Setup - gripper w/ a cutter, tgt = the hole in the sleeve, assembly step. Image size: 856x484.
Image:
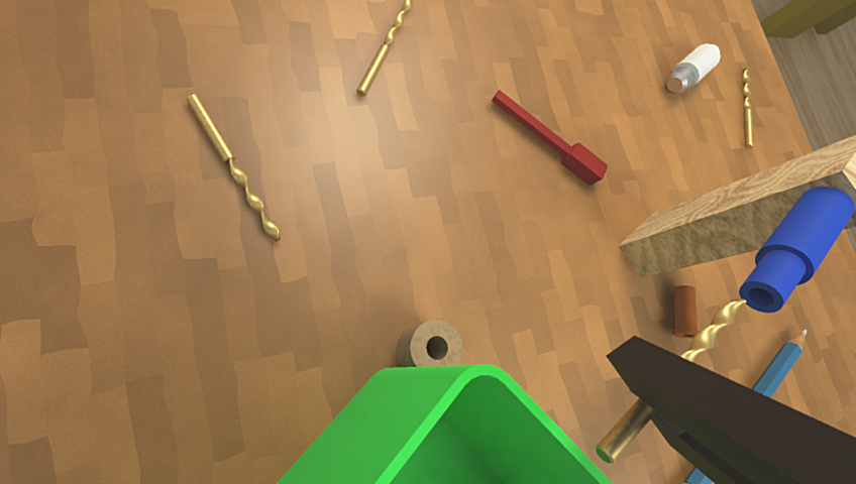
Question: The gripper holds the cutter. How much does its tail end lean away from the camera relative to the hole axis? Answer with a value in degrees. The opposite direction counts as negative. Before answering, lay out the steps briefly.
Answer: Leading end at (738, 302)
50 mm back along its center line: (641, 412)
If it were straight, that would be at (648, 422)
The difference has a component of 3.4 px nearer to the camera
At about 2.09 px/mm, that's 3.4 / 2.09 = 1.6 mm
Its tail end leans asin(1.6 / 50) = 2° that way, so its leading end points further from the camera
So: -2

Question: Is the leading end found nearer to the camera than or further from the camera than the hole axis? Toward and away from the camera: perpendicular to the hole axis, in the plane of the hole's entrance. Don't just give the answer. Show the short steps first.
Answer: Leading end at (738, 302), hole at (760, 297)
Gap along the axis ≈ 8.8 mm
Pushed straight in, it lands at (750, 285)
Its miss has a component of 6.4 px nearer to the camera
Scale that way ≈ 2.57 px/mm
Offset = 6.4 / 2.57 = 2.5 mm
So: Nearer
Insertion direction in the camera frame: [0.73, -0.52, 0.45]
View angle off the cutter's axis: 43°
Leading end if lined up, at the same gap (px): (748, 314)
